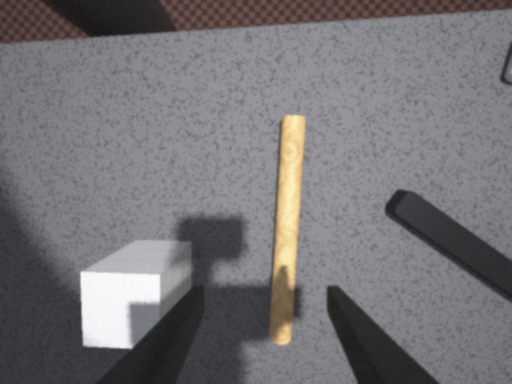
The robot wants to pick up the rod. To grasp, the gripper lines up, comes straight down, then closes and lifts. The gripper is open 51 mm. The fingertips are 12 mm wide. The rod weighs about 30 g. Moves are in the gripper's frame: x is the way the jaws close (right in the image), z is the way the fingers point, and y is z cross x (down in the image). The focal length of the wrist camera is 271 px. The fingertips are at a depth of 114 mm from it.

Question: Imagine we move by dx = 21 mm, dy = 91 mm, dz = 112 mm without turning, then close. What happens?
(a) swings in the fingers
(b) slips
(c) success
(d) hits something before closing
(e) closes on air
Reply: c

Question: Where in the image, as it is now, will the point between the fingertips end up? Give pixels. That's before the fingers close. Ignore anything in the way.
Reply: [289, 337]

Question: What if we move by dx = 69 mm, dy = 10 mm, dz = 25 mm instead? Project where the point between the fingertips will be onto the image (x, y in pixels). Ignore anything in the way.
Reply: [401, 293]

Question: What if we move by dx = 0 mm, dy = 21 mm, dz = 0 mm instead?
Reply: [265, 344]

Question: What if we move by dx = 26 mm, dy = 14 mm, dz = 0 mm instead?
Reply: [326, 330]
